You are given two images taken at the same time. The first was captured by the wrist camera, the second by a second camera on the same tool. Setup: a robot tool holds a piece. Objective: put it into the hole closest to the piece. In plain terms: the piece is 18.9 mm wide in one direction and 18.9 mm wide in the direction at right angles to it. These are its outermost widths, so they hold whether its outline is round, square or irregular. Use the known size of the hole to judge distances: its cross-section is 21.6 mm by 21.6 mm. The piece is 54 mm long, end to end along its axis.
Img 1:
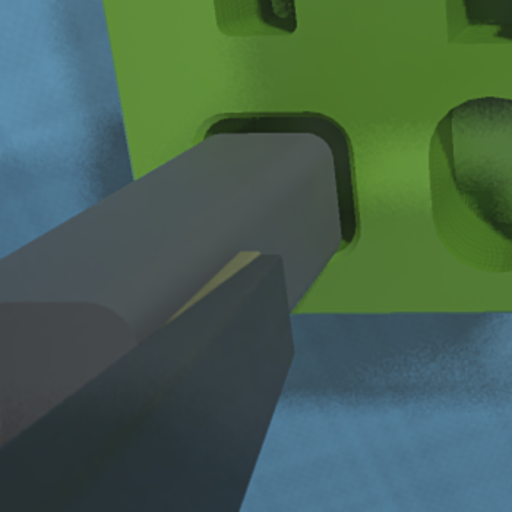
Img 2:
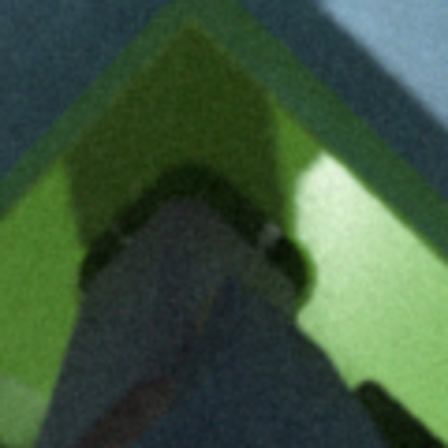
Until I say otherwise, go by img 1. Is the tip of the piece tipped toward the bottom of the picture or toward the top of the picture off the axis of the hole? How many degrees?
0 deg

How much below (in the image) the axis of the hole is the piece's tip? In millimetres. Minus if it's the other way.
-0.5

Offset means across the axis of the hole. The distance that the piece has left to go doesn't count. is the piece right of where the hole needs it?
yes

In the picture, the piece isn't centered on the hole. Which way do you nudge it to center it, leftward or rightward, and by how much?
Leftward, 1.0 mm
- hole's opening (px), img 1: (277, 189)
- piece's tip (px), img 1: (270, 198)
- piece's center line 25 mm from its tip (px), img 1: (192, 267)
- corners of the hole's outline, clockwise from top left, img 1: (194, 119), (343, 117), (357, 256), (216, 258)
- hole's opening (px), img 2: (193, 278)
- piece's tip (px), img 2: (189, 302)
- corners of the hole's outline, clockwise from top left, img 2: (188, 147), (326, 275), (197, 403), (58, 281)
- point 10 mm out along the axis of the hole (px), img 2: (190, 306)
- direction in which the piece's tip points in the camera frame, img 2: [-0.04, -0.27, 0.96]
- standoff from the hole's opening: 5.4 mm
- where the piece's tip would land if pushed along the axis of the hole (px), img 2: (190, 287)
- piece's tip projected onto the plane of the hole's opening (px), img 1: (283, 186)
